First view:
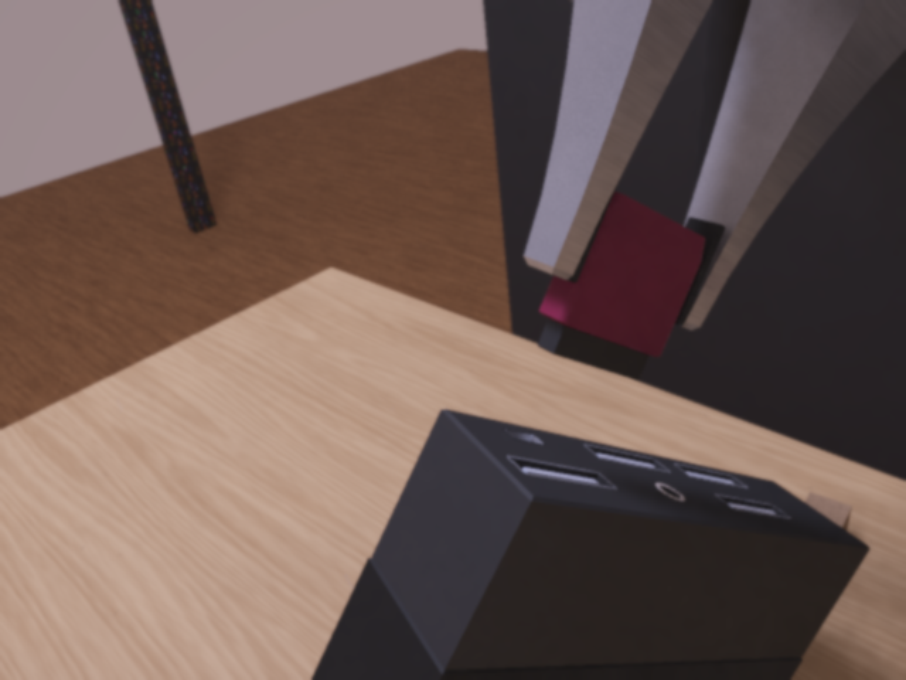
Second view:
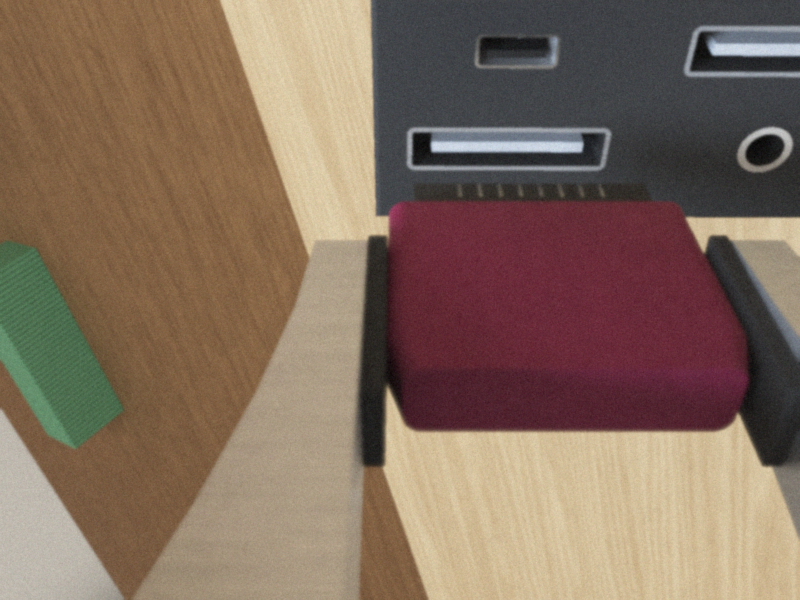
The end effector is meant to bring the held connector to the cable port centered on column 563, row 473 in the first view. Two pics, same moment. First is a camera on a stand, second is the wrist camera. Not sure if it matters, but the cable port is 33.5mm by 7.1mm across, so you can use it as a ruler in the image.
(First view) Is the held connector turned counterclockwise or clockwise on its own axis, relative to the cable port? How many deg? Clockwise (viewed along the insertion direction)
0 deg
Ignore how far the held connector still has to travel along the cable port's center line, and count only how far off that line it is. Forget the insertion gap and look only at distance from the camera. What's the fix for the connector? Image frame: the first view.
Move it toward the camera.
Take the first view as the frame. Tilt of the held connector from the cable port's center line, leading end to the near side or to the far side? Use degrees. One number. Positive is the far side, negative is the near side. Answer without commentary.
-4
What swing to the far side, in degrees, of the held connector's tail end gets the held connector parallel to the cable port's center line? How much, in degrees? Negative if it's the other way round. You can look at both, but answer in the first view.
-4
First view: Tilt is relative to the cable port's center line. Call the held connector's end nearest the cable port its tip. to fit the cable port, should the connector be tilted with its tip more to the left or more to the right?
left
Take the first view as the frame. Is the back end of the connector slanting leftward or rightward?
It slants leftward.
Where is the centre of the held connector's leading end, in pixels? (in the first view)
(589, 364)
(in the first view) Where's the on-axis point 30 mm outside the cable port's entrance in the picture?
(617, 370)
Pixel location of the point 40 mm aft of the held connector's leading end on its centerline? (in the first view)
(650, 218)
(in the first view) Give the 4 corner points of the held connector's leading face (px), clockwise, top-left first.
(536, 346), (621, 373), (638, 381), (553, 354)
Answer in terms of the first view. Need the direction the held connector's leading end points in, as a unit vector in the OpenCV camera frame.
[-0.37, 0.92, 0.12]
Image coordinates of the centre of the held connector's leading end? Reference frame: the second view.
(526, 202)
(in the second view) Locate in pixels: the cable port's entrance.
(507, 149)
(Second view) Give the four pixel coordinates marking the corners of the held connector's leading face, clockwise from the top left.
(412, 182), (644, 182), (636, 221), (412, 221)
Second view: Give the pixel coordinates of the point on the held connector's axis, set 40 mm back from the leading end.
(570, 393)
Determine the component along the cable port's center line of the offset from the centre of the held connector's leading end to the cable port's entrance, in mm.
27.3 mm
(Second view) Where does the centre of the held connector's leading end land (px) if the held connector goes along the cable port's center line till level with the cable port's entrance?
(509, 104)
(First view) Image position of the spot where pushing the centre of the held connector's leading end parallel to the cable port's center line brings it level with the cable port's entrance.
(543, 455)
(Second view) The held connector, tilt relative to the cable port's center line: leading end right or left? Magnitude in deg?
Left, 2 deg
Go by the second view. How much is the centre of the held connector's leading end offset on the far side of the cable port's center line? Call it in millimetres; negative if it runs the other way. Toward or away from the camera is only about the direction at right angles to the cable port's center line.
-8.7
